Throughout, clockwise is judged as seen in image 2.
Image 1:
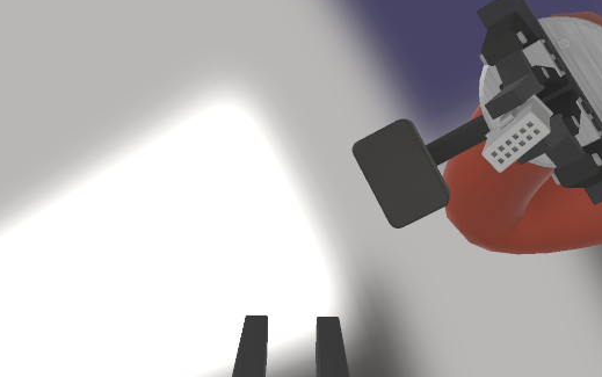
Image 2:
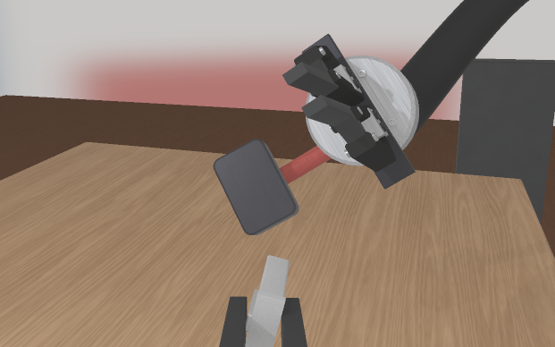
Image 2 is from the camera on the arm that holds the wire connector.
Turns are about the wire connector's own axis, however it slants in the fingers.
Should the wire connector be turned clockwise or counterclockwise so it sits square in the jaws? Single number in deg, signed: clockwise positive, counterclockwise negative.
-12
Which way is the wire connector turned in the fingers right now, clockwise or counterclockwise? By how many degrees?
clockwise, 12 degrees
